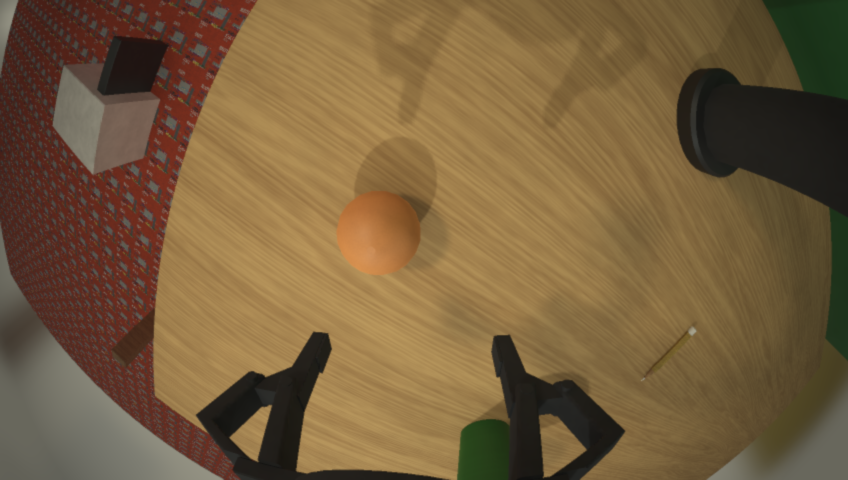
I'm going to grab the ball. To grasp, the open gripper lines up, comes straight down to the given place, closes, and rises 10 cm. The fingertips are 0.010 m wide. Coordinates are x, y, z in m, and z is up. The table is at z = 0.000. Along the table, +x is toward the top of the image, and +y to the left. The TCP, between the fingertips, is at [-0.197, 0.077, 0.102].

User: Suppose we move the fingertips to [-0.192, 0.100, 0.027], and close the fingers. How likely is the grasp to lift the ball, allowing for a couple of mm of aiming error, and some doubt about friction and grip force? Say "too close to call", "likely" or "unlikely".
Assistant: too close to call
